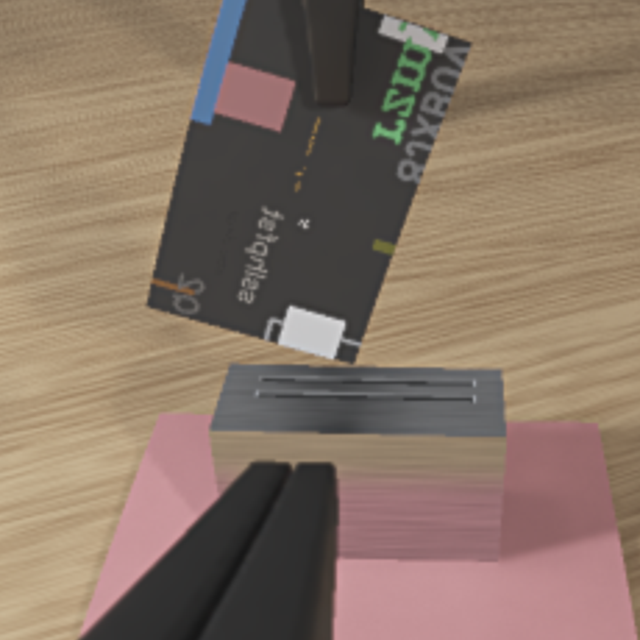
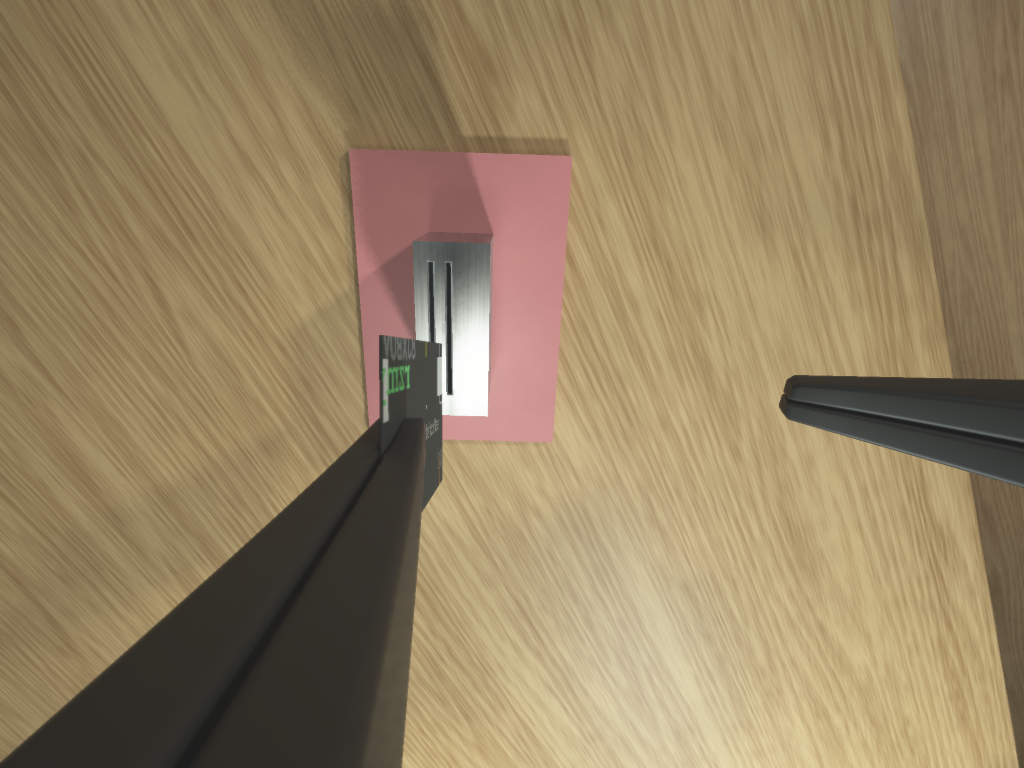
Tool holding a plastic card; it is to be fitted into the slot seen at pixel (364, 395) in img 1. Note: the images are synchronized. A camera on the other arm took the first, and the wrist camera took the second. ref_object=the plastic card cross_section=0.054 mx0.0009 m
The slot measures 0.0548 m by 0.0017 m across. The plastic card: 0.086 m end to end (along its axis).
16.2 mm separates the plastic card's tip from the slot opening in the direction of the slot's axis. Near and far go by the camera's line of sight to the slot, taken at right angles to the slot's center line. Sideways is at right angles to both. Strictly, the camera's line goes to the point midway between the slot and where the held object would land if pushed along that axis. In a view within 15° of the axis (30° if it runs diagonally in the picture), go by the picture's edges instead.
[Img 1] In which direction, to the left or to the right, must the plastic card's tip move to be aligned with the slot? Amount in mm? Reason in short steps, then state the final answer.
Tip at [250, 335], slot at [364, 395]
Gap along the axis ≈ 16.2 mm
Pushed straight in, it lands at [255, 389]
Its miss has a component of 108.7 px to the left
Scale that way ≈ 3.92 px/mm
Offset = 108.7 / 3.92 = 27.7 mm
Answer: Right, 27.7 mm
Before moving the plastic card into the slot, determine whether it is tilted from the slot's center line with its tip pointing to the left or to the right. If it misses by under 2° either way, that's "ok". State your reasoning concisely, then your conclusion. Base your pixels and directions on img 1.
Tip at [250, 335]
50 mm back along its center line: [304, 153]
If it were straight, that would be at [235, 145]
The difference has a component of 68.8 px to the right
At about 4.43 px/mm, that's 68.8 / 4.43 = 15.5 mm
Its back end leans asin(15.5 / 50) = 18° that way, so its tip points to the left
Answer: Left
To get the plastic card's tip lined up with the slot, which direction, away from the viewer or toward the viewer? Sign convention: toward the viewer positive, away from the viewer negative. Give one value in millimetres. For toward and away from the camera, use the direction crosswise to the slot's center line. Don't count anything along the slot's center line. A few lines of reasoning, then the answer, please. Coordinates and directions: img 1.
Img 1: tip at [250, 335], slot at [364, 395]
Img 2: tip at [441, 412], slot at [449, 331]
Let g be the gap along the axis, d the offset away from img 1's camera, and s the offset to the right in img 1
s ≈ -27.7 mm
In img 1 it looks 15.7 mm out along the axis: 0.82 g + 0.57 d + 0.04 s = 15.7
In img 2 it looks 9.0 mm across the axis (right is positive): -0.86 d - 0.51 s = 9.0
Solving: g = 16.4 mm, d = 6.0 mm
Answer: +6.0
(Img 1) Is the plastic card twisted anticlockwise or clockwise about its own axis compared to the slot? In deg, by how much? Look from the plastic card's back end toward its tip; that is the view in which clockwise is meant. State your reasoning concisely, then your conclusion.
Across its tip, its midline runs from [151, 308] to [348, 363]
Matched to the slot, that would run from [152, 306] to [348, 364]
So it's rolled about 2° anticlockwise
Answer: Anticlockwise, 2°
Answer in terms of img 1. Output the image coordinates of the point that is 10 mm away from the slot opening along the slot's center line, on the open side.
[363, 362]
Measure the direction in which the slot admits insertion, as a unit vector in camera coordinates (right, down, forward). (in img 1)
[-0.05, 0.83, 0.56]
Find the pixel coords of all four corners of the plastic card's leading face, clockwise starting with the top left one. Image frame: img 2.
[439, 347], [442, 347], [442, 476], [440, 476]
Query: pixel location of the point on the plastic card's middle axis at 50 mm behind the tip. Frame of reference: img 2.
[414, 431]
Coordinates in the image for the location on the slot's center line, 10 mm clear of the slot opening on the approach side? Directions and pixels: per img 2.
[446, 338]
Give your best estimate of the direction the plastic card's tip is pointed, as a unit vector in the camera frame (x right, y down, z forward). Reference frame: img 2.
[0.02, -0.05, 1.00]
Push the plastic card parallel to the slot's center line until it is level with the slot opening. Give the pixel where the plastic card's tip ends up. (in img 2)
[445, 396]
